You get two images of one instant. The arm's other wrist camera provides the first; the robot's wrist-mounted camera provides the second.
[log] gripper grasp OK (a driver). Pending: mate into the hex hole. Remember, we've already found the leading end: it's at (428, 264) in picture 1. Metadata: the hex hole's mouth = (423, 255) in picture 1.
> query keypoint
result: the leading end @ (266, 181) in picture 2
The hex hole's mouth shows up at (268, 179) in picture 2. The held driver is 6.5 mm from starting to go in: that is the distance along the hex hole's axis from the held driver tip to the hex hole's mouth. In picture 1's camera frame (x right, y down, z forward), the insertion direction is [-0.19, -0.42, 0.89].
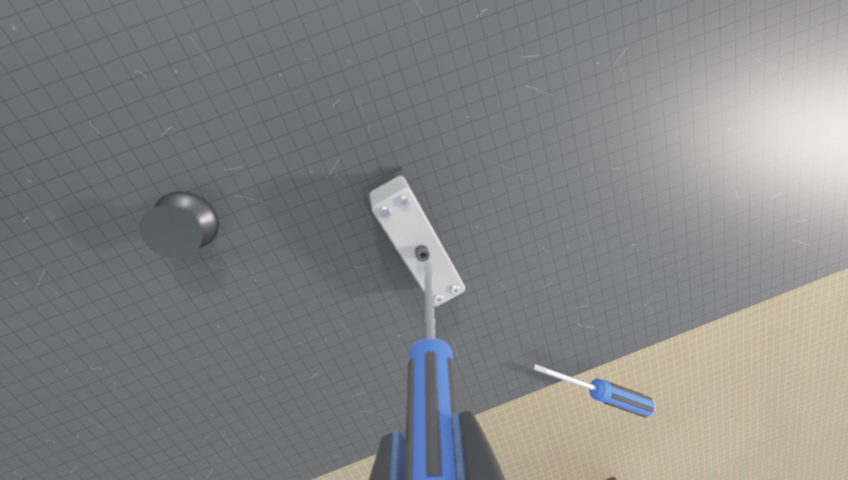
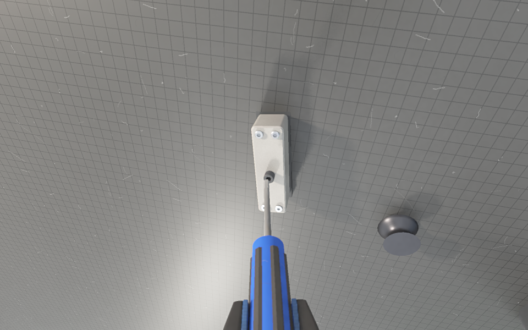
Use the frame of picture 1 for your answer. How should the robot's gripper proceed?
Tilt the driver's back end 11.6 degrees to the right, pivoting on its leading end. Roll it 2.1 degrees anticlockwise, as seen from its back end. Move the driver 2.4 mm nearer to the camera. Then guide it straight in.
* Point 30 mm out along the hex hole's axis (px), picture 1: (435, 285)
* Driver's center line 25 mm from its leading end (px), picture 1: (428, 295)
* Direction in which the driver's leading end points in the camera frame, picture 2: [-0.01, -0.50, 0.86]
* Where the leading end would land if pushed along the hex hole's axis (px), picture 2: (268, 176)
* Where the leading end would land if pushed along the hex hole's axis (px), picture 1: (425, 259)
